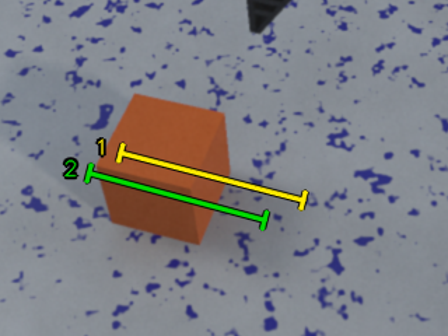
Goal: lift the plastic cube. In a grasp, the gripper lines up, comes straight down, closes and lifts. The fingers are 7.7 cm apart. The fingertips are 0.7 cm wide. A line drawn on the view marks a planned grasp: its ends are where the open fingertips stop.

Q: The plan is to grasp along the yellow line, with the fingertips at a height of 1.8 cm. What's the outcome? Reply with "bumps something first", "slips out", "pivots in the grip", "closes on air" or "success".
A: success
